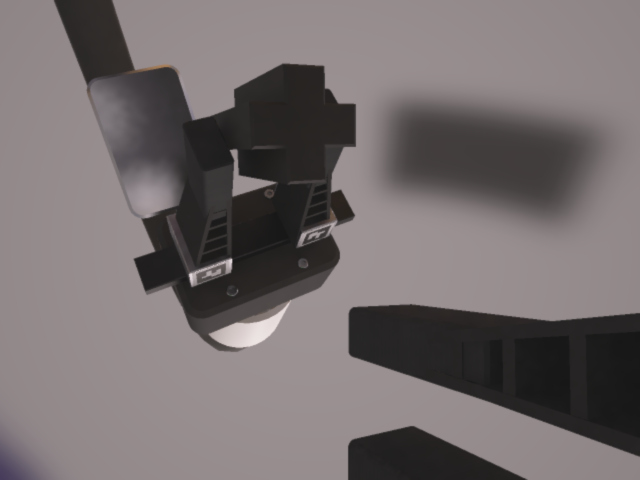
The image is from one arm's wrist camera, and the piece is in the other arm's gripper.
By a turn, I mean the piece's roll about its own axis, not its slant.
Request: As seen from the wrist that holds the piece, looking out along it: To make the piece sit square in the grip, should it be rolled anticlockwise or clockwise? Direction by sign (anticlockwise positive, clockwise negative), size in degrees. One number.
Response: -13
